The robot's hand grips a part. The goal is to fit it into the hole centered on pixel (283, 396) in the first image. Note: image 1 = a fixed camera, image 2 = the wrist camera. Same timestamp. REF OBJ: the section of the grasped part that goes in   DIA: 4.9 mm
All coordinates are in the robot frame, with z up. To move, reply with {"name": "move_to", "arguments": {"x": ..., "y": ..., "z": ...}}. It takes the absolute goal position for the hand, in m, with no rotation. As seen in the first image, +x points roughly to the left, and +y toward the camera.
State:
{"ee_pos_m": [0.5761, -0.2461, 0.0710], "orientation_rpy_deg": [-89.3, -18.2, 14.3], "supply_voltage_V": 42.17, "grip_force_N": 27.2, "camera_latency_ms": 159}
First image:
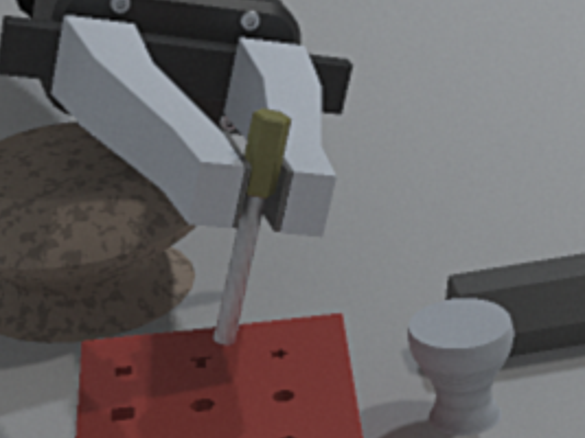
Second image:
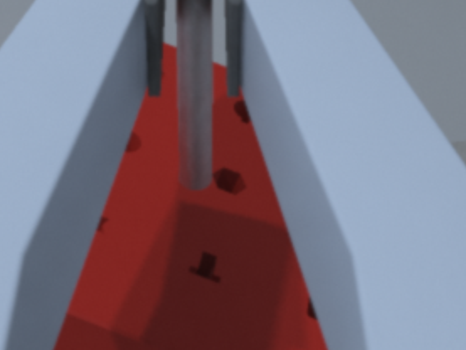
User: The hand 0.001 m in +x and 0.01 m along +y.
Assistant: {"name": "move_to", "arguments": {"x": 0.5771, "y": -0.2361, "z": 0.0710}}
